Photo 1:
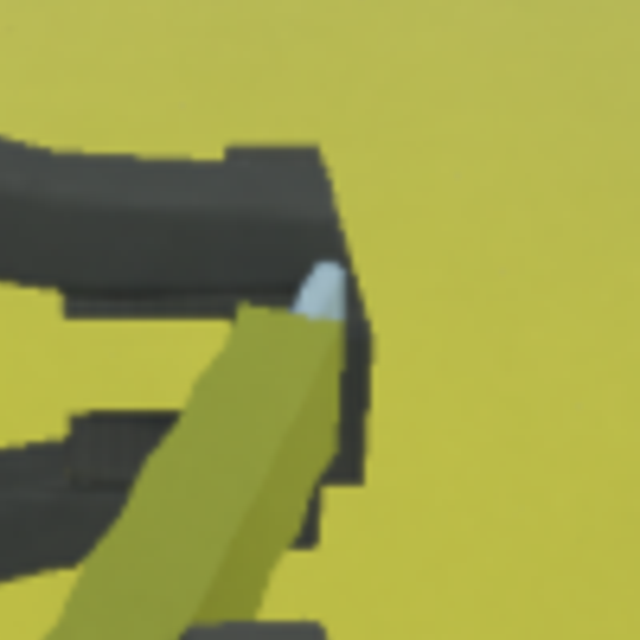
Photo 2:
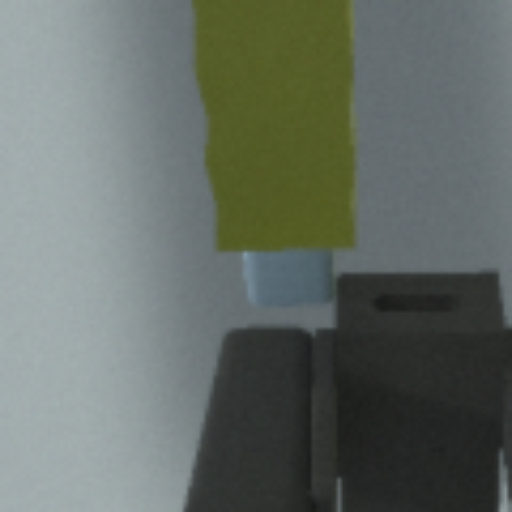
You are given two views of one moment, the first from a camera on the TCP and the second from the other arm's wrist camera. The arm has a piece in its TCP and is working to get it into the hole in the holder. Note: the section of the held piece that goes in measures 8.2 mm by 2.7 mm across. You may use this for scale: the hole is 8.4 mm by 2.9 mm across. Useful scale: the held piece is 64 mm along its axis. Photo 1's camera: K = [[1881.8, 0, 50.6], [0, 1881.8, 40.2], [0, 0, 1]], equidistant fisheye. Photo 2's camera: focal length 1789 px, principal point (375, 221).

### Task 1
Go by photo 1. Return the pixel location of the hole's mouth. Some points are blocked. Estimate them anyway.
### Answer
(312, 416)

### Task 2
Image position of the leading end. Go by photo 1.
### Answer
(327, 303)

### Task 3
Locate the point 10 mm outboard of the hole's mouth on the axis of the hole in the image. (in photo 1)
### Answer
(326, 480)

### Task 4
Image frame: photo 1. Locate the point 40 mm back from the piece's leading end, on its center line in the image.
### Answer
(181, 582)

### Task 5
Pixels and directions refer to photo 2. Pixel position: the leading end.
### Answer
(291, 294)

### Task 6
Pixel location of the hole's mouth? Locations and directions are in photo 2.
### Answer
(418, 302)

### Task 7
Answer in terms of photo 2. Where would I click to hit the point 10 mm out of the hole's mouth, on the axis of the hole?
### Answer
(419, 210)

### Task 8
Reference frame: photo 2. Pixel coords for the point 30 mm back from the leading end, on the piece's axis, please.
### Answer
(278, 79)

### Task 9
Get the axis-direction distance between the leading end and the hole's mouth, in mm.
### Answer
0.6 mm

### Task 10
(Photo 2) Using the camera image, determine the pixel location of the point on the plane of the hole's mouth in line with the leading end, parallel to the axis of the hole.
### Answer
(292, 300)

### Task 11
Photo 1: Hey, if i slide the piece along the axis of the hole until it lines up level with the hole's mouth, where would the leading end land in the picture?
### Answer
(327, 300)

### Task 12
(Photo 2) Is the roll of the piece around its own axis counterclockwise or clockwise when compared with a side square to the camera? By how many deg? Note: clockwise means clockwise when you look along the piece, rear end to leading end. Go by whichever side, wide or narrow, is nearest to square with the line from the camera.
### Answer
Clockwise, 3.5°

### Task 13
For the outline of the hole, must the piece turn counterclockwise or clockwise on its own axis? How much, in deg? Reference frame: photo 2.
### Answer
0.0°

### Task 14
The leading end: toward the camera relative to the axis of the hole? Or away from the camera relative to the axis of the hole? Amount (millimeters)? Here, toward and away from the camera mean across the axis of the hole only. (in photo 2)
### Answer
Away, 0.7 mm

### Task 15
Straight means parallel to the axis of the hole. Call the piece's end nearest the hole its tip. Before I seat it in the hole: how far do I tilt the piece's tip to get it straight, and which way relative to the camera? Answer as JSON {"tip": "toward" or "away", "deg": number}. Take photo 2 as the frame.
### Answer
{"tip": "toward", "deg": 21.2}

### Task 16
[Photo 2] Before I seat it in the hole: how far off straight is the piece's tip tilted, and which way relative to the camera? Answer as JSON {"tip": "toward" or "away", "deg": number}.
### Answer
{"tip": "away", "deg": 21.2}
